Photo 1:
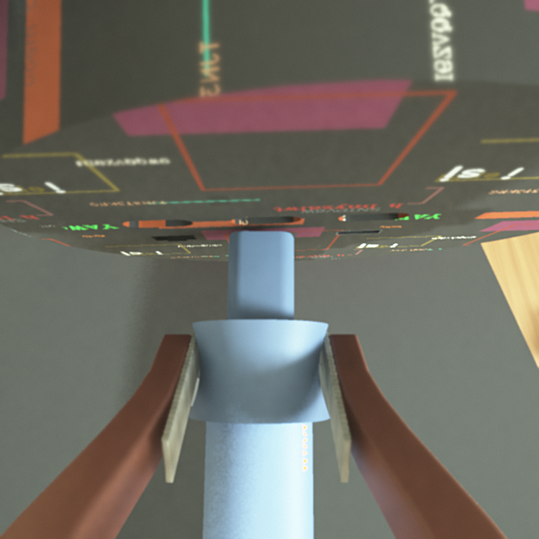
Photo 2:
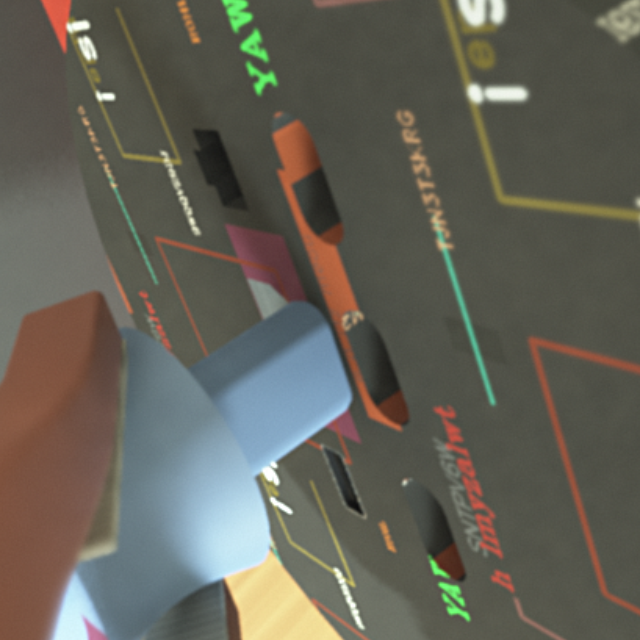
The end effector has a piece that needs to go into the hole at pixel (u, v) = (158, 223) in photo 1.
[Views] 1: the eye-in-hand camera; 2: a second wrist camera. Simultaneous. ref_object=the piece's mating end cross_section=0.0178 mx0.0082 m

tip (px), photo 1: [261, 234]
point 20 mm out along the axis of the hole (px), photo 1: [158, 301]
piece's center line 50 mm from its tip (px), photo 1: [259, 424]
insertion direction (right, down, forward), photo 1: [-0.03, -0.99, 0.11]
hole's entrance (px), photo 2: [307, 180]
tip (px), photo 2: [321, 354]
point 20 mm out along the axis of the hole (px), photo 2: [175, 259]
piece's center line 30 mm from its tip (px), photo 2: [150, 471]
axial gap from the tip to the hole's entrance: 2 mm
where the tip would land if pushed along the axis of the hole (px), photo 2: [333, 346]
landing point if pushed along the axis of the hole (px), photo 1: [261, 227]

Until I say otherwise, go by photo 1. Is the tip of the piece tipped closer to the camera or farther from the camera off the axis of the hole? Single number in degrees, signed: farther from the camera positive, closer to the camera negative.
5

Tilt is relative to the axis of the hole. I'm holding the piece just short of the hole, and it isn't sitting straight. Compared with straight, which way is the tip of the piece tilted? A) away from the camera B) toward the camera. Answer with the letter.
A

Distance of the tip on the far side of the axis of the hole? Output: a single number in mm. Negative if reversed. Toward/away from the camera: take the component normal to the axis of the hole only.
5

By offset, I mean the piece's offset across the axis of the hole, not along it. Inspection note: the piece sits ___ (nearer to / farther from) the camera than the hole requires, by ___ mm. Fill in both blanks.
Farther from, 5 mm

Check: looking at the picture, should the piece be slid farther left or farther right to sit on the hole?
Farther left

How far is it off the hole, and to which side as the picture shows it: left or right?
27 mm to the right

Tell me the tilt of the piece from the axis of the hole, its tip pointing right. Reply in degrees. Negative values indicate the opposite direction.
3

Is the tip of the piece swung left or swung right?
It's swung right.

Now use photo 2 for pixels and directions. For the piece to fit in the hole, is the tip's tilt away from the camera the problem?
Yes
